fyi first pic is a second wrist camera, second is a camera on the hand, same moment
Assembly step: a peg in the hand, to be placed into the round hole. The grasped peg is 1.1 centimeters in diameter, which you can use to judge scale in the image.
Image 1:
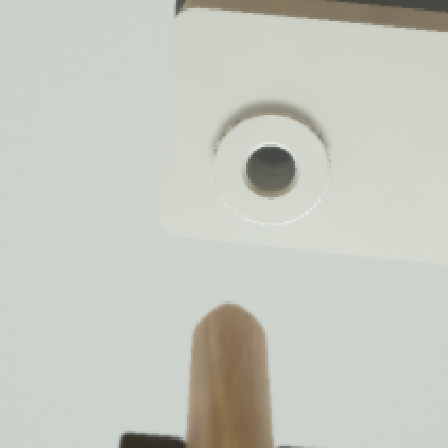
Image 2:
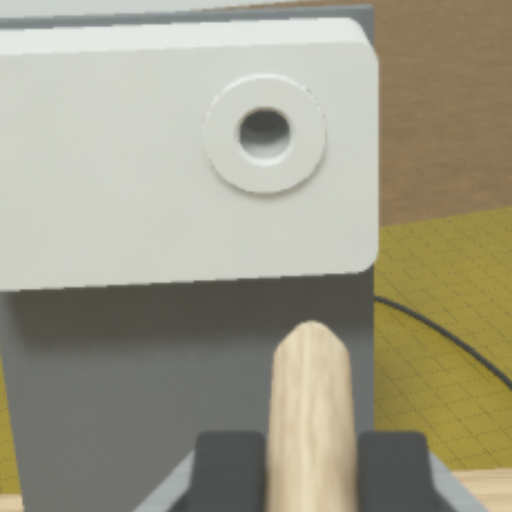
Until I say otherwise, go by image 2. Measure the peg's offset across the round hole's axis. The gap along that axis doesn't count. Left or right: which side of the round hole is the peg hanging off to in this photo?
right
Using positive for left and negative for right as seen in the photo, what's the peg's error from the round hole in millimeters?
-3.2 mm
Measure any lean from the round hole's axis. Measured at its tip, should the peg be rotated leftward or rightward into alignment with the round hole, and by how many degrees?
Leftward, 4°
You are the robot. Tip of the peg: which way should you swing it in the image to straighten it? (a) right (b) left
b
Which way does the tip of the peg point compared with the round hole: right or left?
Right
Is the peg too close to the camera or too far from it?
Too far
